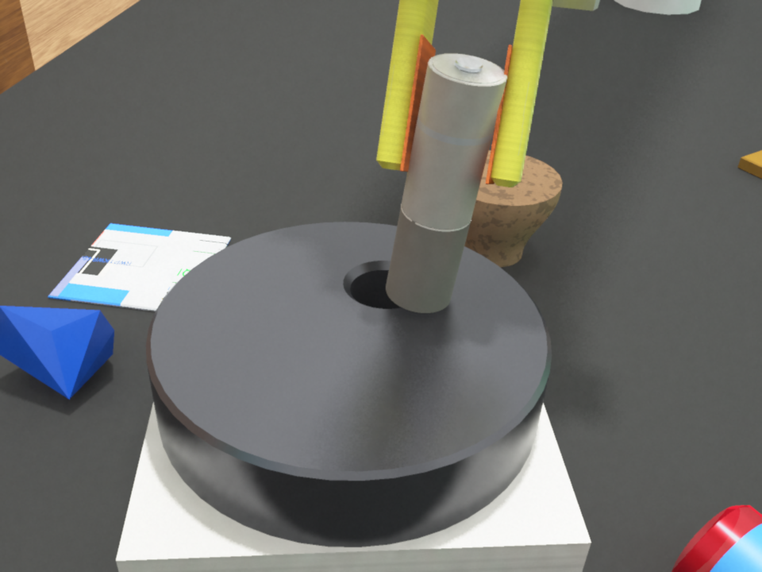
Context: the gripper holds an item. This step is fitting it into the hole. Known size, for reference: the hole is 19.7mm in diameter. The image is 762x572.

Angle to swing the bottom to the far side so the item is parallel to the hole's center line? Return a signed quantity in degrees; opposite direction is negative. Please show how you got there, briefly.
If it were straight, the item would be seen about 54° from end-on
It's seen about 54° from end-on
Its rear end leans 54 - 54 = 0°
Answer: 0
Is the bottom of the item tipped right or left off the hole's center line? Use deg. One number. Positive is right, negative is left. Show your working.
Bottom at (418, 293)
50 mm back along its center line: (454, 128)
If it were straight, that would be at (432, 123)
The difference has a component of 22.9 px right
At about 4.19 px/mm, that's 22.9 / 4.19 = 5.5 mm
Its rear end leans asin(5.5 / 50) = 6° that way, so its bottom points left
Answer: -6
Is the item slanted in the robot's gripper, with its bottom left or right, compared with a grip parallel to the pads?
left
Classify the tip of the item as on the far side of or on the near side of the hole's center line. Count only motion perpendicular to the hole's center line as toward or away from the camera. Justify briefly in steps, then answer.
Bottom at (418, 293), hole at (385, 283)
Gap along the axis ≈ 1.1 mm
Pushed straight in, it lands at (417, 296)
Its miss has a component of 10.4 px to the near side
Scale that way ≈ 2.07 px/mm
Offset = 10.4 / 2.07 = 5.0 mm
Answer: near side
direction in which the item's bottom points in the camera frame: [-0.15, 0.79, 0.59]
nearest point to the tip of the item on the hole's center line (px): (385, 280)
